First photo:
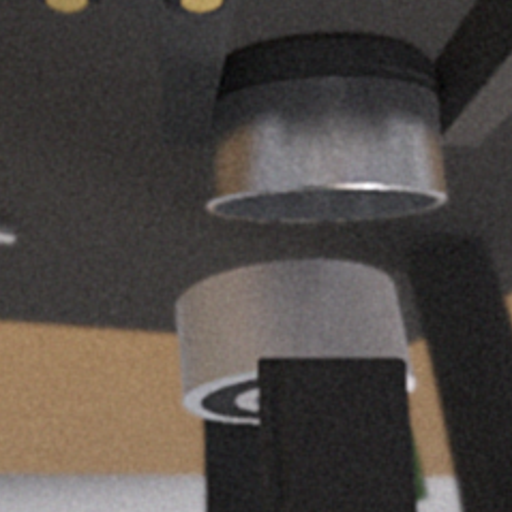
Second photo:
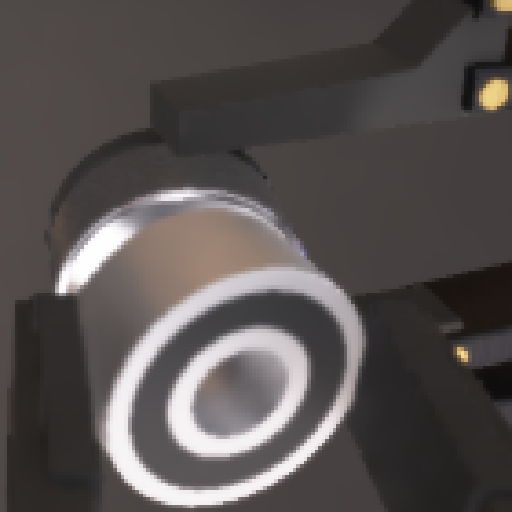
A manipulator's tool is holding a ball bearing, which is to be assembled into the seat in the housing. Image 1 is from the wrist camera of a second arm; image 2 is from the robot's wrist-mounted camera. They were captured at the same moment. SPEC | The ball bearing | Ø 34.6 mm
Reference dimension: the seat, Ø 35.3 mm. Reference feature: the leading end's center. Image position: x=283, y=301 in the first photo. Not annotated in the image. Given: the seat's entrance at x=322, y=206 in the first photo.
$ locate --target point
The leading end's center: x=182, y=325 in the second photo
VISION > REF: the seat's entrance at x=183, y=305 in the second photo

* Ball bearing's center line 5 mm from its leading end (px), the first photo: x=287, y=331
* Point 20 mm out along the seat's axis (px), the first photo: x=330, y=333
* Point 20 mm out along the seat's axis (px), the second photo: x=208, y=388
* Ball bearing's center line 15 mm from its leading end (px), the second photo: x=239, y=393
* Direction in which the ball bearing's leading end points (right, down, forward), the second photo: [-0.30, -0.44, 0.85]
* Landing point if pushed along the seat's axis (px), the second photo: x=165, y=267
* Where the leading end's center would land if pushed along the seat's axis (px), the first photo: x=278, y=209
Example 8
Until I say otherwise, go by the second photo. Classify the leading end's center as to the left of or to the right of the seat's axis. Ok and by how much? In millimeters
Left, 0.9 mm
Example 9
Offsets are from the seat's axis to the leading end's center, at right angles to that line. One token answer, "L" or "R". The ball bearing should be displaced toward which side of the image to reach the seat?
R
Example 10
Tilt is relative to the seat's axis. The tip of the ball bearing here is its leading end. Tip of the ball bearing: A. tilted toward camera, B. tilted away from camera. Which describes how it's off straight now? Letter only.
A
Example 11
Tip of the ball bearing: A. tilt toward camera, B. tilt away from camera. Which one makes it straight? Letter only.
B
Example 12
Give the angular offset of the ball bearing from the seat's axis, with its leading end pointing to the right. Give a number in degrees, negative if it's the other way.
-17
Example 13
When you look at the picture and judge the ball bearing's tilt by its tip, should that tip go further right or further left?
The tip should go further right.
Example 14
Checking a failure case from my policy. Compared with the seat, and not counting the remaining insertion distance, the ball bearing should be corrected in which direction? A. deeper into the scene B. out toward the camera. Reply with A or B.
A
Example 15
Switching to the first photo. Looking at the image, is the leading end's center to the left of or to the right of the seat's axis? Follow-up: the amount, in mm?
Left, 7.0 mm
